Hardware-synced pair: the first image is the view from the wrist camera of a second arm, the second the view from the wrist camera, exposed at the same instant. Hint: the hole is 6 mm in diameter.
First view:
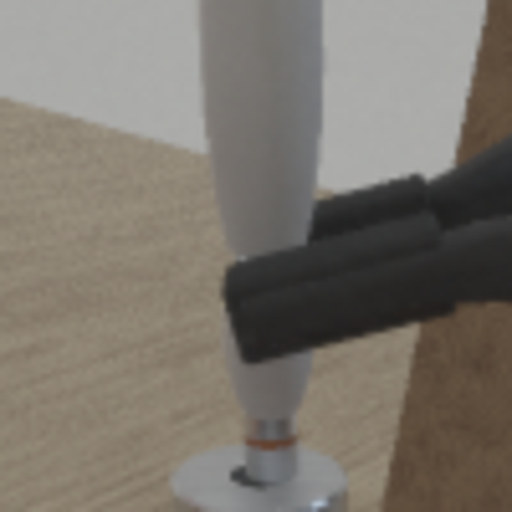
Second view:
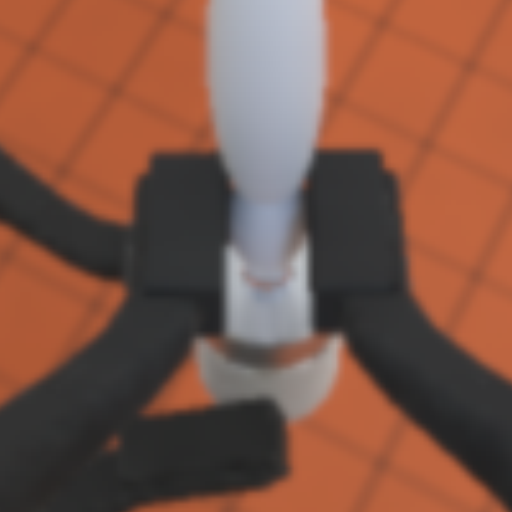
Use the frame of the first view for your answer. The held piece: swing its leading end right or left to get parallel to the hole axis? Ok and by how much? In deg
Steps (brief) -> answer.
Leading end at (271, 473)
30 mm back along its center line: (264, 172)
If it were straight, that would be at (269, 172)
The difference has a component of 5.4 px left
At about 10.97 px/mm, that's 5.4 / 10.97 = 0.5 mm
Its rear end leans asin(0.5 / 30) = 1° that way, so its leading end points right
Answer: Left, 1 deg

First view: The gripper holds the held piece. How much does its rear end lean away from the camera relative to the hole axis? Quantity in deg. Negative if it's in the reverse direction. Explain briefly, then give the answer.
If it were straight, the held piece would be seen about 66° from end-on
It's seen about 66° from end-on
Its rear end leans 66 - 66 = 0°
Answer: 0

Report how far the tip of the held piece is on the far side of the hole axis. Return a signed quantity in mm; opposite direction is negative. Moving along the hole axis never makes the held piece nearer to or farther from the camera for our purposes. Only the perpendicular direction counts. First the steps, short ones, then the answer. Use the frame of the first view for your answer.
The first view: leading end at (271, 473), hole at (259, 475)
The second view: leading end at (267, 283), hole at (267, 274)
Let g be the gap along the axis, d the offset away from the first view's camera, and s the offset to the right in the first view
s ≈ 1.2 mm
In the first view it looks 0.2 mm out along the axis: 0.92 g + 0.4 d = 0.2
In the second view it looks 0.0 mm across the axis (right is positive): 1.0 d + 0.05 s = 0.0
Solving: g = 0.2 mm, d = -0.1 mm
Answer: -0.1
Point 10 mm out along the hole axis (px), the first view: (258, 381)
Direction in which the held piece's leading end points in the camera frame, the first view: [0.03, 0.90, 0.42]
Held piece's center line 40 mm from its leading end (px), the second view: (266, 75)
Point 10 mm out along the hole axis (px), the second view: (267, 231)
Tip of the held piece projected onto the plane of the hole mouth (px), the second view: (267, 283)
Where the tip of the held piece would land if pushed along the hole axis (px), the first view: (271, 475)
